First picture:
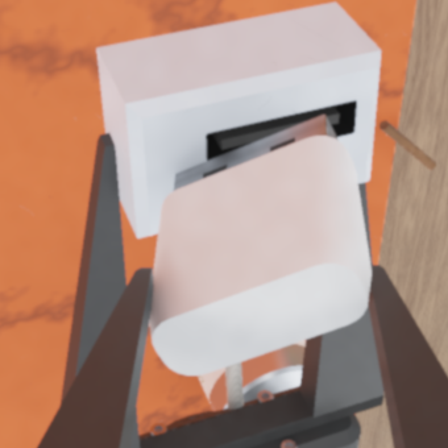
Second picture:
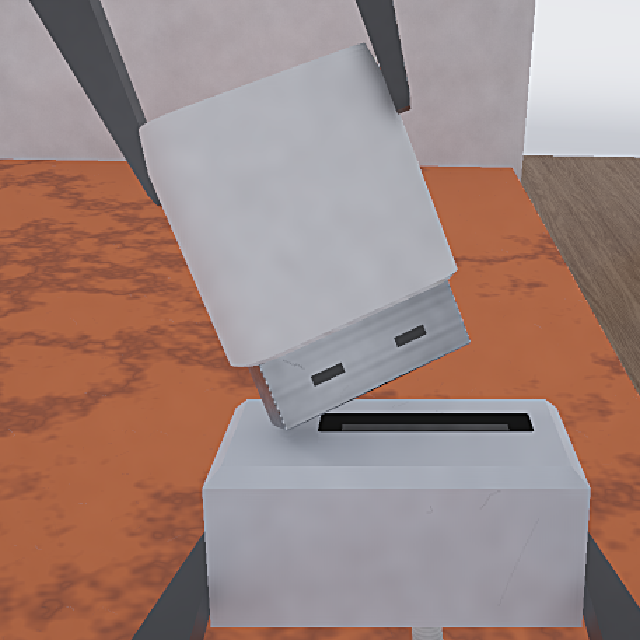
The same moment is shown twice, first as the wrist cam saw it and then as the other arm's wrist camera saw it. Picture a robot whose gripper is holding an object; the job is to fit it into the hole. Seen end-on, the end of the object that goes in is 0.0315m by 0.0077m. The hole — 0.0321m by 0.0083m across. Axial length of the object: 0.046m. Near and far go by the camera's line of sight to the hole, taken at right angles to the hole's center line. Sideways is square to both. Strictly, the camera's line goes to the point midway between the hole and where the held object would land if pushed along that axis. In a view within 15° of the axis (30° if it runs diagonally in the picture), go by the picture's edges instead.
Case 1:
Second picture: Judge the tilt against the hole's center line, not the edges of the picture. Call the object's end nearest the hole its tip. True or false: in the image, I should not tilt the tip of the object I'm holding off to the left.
False
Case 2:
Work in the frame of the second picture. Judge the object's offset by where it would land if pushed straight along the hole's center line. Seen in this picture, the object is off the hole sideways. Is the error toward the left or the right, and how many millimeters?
Toward the left, 8 mm
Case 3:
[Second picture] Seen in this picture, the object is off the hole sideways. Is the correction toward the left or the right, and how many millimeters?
Toward the right, 8 mm
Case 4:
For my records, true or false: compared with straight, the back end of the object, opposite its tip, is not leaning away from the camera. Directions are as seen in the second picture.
False
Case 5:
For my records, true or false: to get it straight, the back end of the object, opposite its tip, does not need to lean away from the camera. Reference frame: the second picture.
True
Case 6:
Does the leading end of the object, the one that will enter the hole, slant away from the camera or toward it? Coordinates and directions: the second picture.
toward
